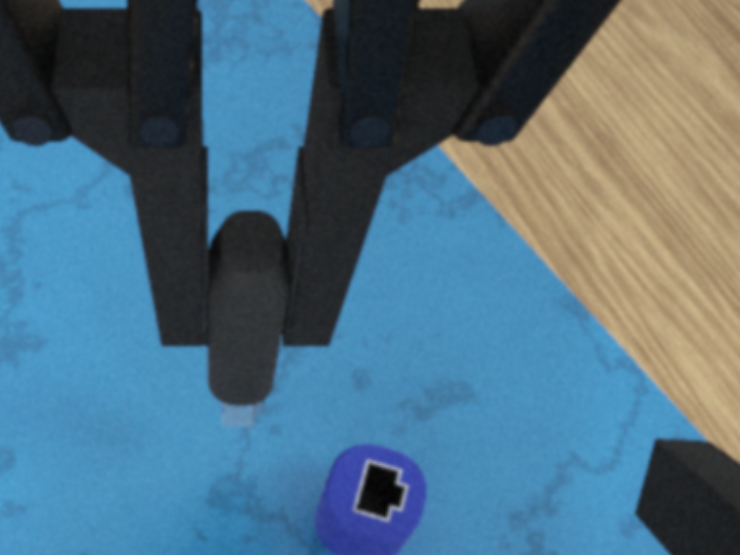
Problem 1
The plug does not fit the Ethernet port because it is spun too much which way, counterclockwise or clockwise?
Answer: counterclockwise

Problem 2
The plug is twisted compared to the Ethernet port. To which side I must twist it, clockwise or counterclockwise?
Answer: Clockwise

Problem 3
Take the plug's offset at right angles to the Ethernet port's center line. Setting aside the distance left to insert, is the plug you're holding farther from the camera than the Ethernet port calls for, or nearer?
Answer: Farther

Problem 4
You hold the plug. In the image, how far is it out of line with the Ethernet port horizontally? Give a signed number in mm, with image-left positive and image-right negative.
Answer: +34.7 mm
